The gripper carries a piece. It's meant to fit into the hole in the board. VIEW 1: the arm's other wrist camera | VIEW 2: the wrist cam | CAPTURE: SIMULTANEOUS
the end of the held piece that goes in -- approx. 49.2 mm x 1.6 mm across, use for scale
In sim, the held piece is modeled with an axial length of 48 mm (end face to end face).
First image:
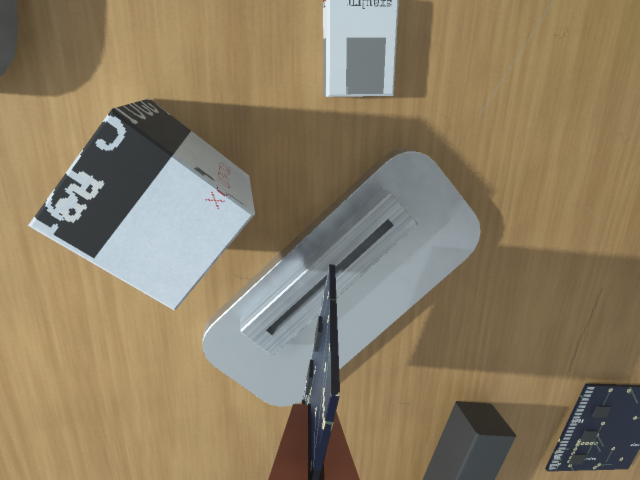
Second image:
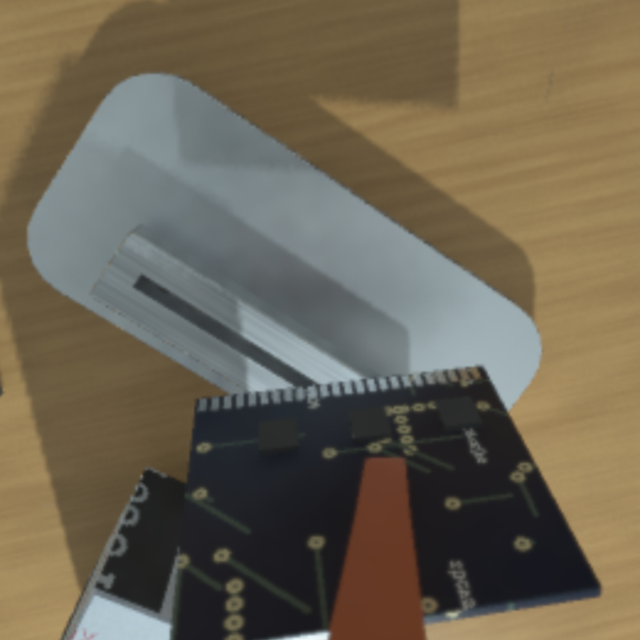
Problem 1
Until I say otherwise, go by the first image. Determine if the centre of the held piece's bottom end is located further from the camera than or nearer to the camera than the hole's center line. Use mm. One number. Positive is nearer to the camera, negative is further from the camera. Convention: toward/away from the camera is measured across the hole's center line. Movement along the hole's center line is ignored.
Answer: -11.7
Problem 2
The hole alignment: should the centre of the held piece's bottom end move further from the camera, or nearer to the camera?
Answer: nearer
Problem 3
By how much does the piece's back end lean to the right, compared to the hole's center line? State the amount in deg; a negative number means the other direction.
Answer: -12
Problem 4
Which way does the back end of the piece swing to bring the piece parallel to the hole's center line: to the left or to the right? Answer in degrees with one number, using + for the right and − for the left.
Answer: 12
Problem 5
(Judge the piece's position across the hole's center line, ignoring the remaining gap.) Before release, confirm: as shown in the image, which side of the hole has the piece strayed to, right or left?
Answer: Left
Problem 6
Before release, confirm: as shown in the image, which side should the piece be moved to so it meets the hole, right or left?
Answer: Right
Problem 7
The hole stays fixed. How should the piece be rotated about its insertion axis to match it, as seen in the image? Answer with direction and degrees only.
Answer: clockwise 38 degrees
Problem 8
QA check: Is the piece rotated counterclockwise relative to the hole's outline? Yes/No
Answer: Yes
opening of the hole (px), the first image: [328, 278]
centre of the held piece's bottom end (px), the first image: [317, 338]
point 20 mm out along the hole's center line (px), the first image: [344, 312]
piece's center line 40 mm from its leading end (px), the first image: [312, 457]
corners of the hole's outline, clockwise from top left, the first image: [265, 330], [388, 218], [394, 225], [272, 335]
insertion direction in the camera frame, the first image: [-0.19, -0.36, 0.92]
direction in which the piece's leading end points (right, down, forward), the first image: [0.02, -0.39, 0.92]
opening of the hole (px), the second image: [258, 355]
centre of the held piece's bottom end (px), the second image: [343, 384]
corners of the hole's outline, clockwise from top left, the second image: [141, 273], [376, 419], [367, 431], [132, 287]
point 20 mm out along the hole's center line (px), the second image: [249, 400]
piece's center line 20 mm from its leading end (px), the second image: [358, 461]
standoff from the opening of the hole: 10.0 mm
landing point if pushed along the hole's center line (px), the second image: [340, 363]
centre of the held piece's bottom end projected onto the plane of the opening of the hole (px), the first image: [311, 320]
